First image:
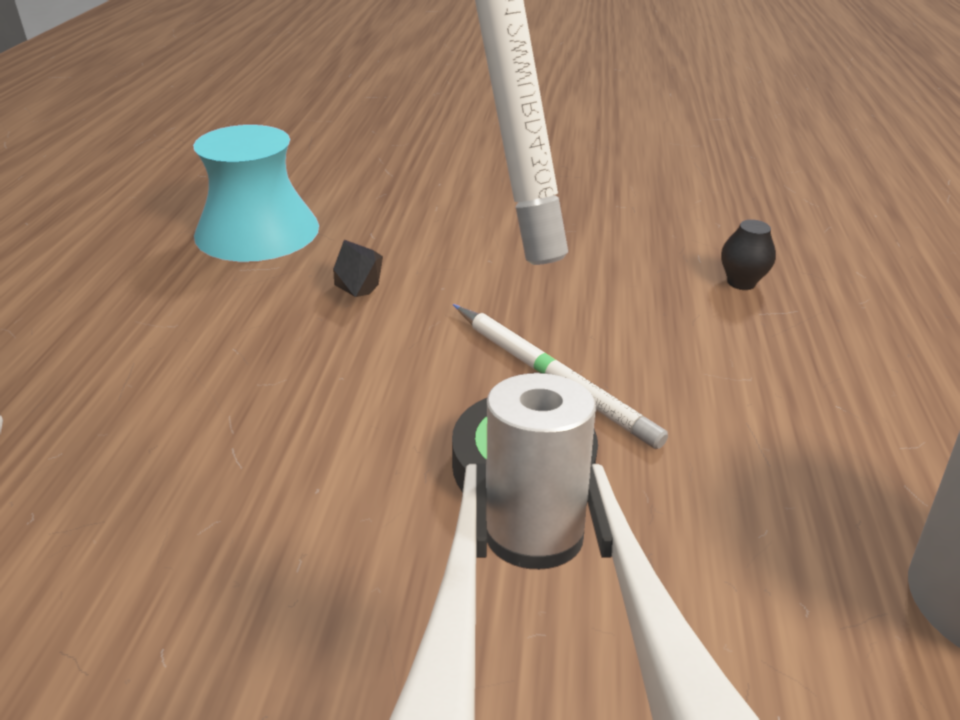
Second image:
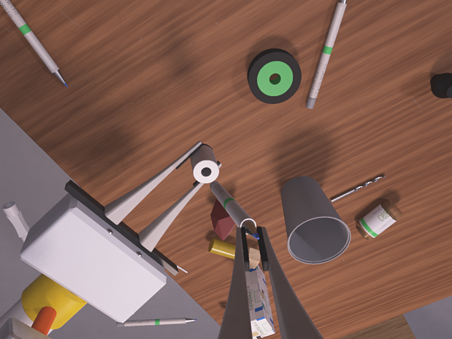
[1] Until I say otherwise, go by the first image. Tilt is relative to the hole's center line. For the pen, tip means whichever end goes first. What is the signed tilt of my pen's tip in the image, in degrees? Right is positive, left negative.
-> 13°
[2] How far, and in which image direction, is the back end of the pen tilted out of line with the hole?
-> 13° to the left
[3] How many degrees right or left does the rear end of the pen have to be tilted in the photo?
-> 13° right.
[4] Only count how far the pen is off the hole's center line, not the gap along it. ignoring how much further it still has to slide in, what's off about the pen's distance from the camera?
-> it's too far
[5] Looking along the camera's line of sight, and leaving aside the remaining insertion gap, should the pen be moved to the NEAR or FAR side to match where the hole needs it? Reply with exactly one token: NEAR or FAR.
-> NEAR
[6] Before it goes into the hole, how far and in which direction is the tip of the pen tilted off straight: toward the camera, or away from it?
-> 11° toward the camera
